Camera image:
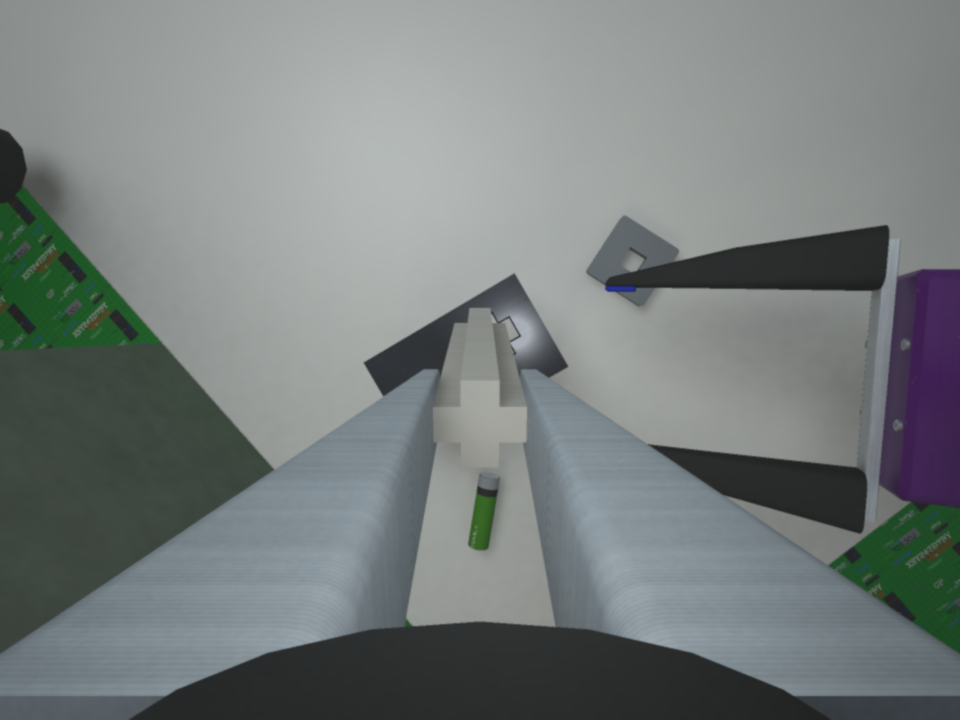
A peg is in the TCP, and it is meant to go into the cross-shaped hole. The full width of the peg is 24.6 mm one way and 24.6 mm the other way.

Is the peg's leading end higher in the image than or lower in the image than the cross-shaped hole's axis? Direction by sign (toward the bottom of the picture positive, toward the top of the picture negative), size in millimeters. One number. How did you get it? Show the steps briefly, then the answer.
Tip at (479, 333), cross-shaped hole at (493, 338)
Gap along the axis ≈ 41.4 mm
Pushed straight in, it lands at (485, 332)
Its miss has a component of 6.2 px toward the top of the picture
Scale that way ≈ 1.76 px/mm
Offset = 6.2 / 1.76 = 3.5 mm
So: -3.5

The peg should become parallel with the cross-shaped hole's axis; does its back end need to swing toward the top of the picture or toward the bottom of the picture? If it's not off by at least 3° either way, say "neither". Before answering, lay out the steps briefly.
Tip at (479, 333)
50 mm back along its center line: (479, 358)
If it were straight, that would be at (471, 334)
The difference has a component of 24.2 px toward the bottom of the picture
At about 2.54 px/mm, that's 24.2 / 2.54 = 9.5 mm
Its back end leans asin(9.5 / 50) = 11° that way, so its tip points toward the top of the picture
So: up

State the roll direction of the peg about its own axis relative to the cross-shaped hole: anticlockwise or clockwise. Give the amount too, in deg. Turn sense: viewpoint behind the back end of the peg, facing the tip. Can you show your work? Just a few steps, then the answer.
Across its tip, its midline runs from (454, 333) to (505, 333)
Matched to the cross-shaped hole, that would run from (458, 345) to (501, 320)
So it's rolled about 31° clockwise
So: clockwise, 31°

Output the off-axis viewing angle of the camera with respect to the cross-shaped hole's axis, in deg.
3°

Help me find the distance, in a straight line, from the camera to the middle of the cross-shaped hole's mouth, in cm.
29.2 cm
